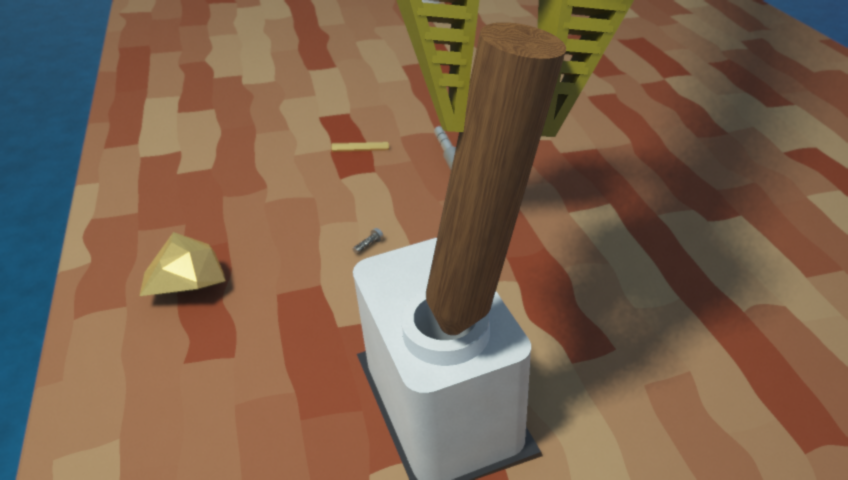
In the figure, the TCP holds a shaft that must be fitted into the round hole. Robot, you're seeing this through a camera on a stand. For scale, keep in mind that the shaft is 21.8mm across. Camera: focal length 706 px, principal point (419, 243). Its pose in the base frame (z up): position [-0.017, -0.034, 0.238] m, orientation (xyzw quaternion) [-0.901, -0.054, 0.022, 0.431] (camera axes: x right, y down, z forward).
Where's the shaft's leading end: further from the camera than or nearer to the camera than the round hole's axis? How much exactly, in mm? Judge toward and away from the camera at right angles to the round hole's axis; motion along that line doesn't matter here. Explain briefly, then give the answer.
Tip at (451, 327), round hole at (445, 316)
Gap along the axis ≈ 3.0 mm
Pushed straight in, it lands at (451, 333)
Its miss has a component of 17.5 px nearer to the camera
Scale that way ≈ 2.15 px/mm
Offset = 17.5 / 2.15 = 8.1 mm
So: 8.1 mm nearer

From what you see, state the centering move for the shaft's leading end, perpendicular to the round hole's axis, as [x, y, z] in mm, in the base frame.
[-2.8, 7.9, 0.1]

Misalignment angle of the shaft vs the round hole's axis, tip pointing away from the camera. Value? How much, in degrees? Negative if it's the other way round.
-2

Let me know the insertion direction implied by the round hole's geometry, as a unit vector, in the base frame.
[0.06, 0.03, -1.00]

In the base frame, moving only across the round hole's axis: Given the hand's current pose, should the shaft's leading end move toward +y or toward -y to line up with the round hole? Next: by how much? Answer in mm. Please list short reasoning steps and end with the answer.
Move to the right ≈ -1.8 mm, along [0.99, 0.12, 0.07]
Move further from the camera ≈ 8.1 mm, along [-0.12, 0.99, 0.03]
y: -1.8 × 0.12 + 8.1 × 0.99 = 7.8 mm
So: 7.8 mm +y

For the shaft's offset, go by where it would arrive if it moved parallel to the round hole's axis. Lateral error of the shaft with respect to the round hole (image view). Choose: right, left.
Right

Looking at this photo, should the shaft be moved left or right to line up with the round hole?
It should be moved left.

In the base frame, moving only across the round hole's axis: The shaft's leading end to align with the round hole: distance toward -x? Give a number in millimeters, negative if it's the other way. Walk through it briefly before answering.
Move to the right ≈ -1.8 mm, along [0.99, 0.12, 0.07]
Move further from the camera ≈ 8.1 mm, along [-0.12, 0.99, 0.03]
x: -1.8 × 0.99 + 8.1 × -0.12 = -2.8 mm
So: 2.8

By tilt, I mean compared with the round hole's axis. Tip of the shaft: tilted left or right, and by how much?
Left by 12°

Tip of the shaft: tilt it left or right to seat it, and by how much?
Right by 12°
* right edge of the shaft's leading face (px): (462, 328)
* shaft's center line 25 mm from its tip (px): (465, 270)
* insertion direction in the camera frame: [0.06, 0.76, 0.65]
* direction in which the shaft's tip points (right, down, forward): [-0.15, 0.78, 0.61]
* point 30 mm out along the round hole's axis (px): (442, 251)
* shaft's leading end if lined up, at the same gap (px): (445, 310)
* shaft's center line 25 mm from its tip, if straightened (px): (448, 272)
